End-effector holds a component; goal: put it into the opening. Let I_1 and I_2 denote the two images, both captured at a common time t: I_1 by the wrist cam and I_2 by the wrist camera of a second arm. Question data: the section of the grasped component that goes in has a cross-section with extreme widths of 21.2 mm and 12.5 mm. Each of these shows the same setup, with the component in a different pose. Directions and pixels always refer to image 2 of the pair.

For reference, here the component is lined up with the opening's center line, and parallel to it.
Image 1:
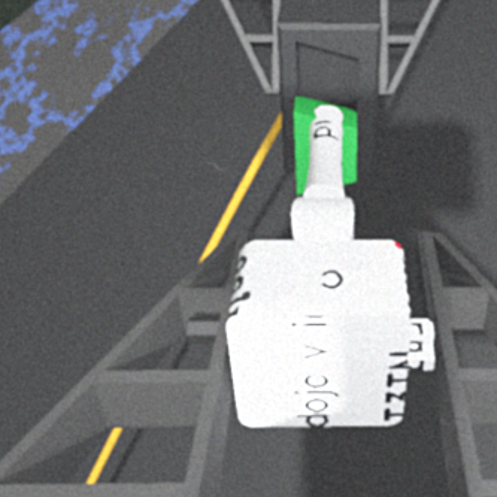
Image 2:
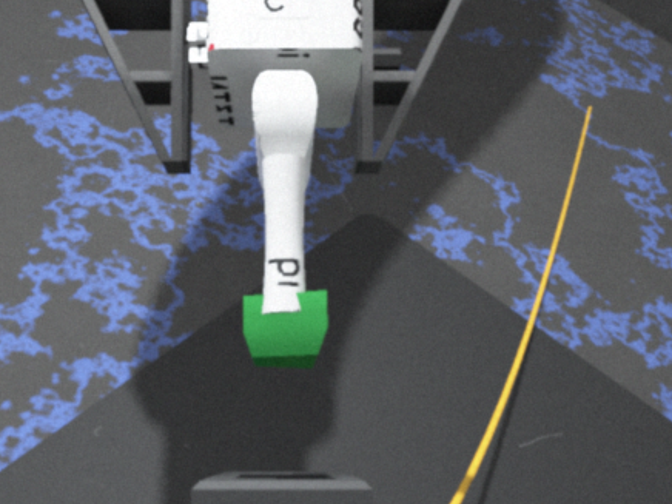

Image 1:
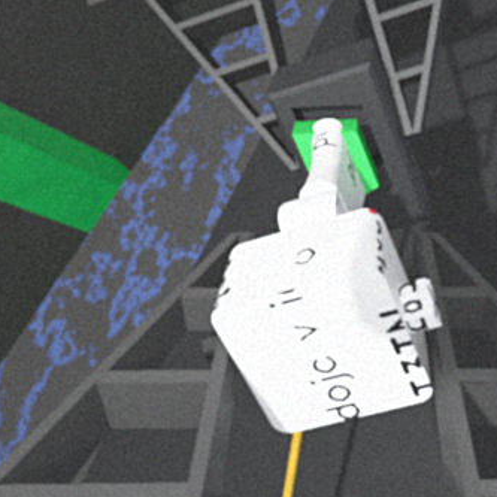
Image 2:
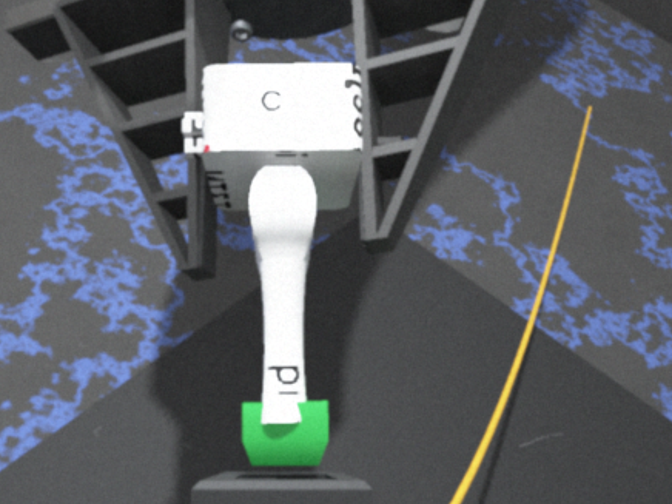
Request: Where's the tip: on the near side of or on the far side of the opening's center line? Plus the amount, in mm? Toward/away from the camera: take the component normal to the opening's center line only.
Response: near side, 0.4 mm

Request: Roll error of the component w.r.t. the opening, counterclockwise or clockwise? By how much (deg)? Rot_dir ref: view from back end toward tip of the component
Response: 0.0 deg

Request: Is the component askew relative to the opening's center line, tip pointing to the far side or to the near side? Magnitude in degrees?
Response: far side, 0.5 deg

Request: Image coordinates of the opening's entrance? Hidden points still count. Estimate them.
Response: (284, 476)

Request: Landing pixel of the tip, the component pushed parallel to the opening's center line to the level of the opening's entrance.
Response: (284, 476)

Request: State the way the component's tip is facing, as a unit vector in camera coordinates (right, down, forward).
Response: [0.01, 0.99, -0.11]

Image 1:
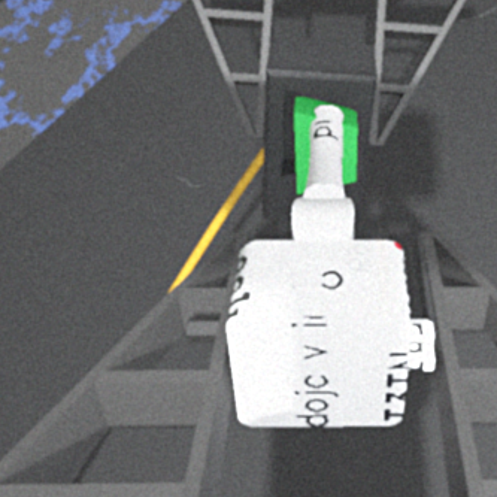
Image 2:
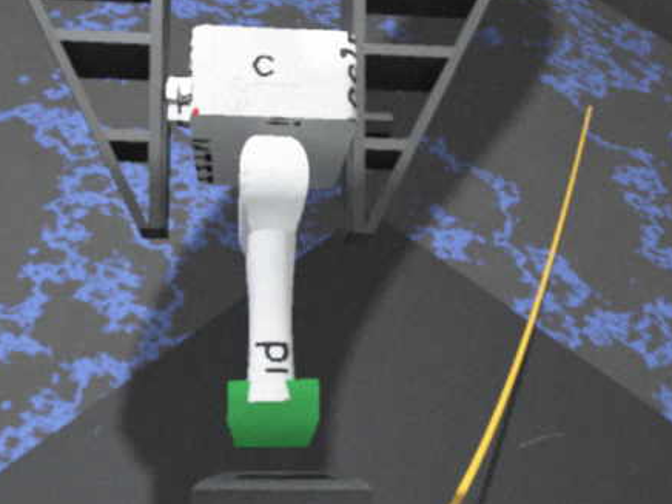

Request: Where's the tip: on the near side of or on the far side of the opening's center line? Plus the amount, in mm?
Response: near side, 5.4 mm

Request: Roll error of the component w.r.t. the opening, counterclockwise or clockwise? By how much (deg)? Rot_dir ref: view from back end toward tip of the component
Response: counterclockwise, 4.3 deg

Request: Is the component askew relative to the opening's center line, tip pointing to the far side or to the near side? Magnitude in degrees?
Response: near side, 0.1 deg

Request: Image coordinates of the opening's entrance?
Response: (284, 476)

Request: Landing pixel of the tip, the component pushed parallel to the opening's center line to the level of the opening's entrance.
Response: (268, 477)

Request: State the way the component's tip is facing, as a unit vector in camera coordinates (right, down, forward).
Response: [0.00, 0.99, -0.12]
